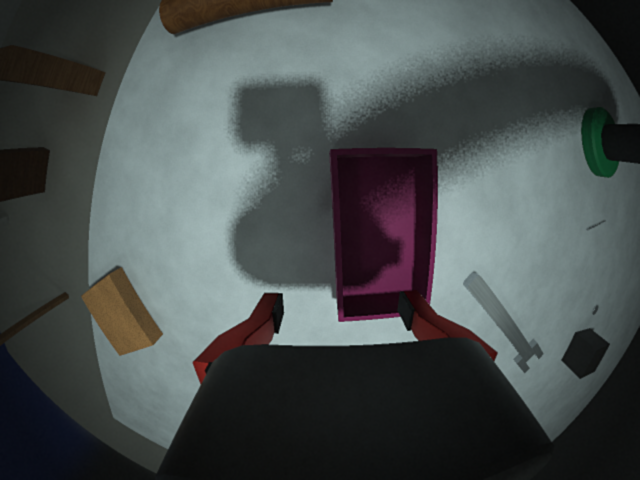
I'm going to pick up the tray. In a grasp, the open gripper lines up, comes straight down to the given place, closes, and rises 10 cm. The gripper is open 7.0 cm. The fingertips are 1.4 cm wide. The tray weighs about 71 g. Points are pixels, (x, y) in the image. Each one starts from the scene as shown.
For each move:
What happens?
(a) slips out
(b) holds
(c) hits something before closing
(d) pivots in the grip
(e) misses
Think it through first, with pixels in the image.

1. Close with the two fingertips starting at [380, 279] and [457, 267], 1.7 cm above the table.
Way in: clear.
The fingers overlap it by 2.0 cm from their tips.
Width at the pads: 0.4 cm
Once gripped, the pads press on it head-on.
Weight: about 71 g
Center of mass: [381, 232], 5.0 cm horizontally from the middle of where it's gripped
The pads can hold that.
Answer: b

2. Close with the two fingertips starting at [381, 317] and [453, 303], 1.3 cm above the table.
Way in: clear.
Between the pads: nothing. They close 0.5 cm to the side of it.
Answer: e

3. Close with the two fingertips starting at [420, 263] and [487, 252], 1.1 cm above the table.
Way in: a finger hits the tray at [430, 283].
Answer: c

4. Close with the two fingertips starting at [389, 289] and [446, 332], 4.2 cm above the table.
Way in: clear.
Between the pads: nothing. They close 0.4 cm short of it.
Answer: e

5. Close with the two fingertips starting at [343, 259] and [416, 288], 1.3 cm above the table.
Way in: a finger hits the tray at [431, 295].
Answer: c
